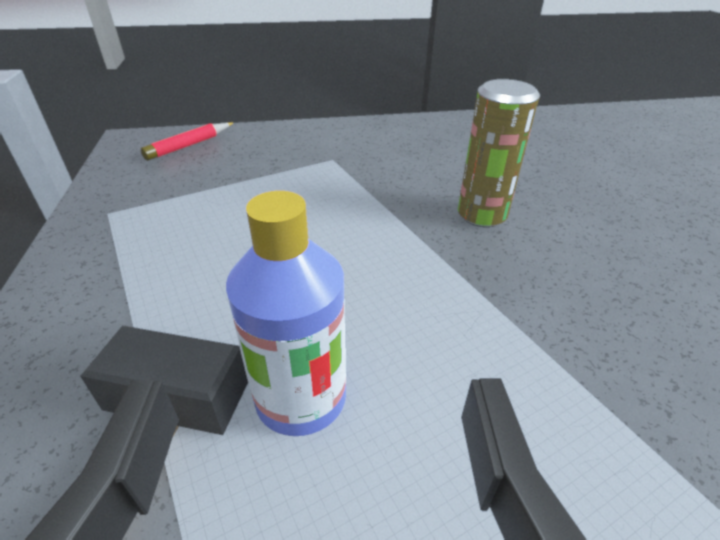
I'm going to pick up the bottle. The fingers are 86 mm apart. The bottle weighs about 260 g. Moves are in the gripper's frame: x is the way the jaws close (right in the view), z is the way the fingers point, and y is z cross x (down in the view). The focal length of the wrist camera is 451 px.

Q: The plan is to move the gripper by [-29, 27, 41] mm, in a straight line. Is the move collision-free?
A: Yes.

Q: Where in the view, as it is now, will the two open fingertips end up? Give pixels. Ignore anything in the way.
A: [146, 349] and [361, 348]
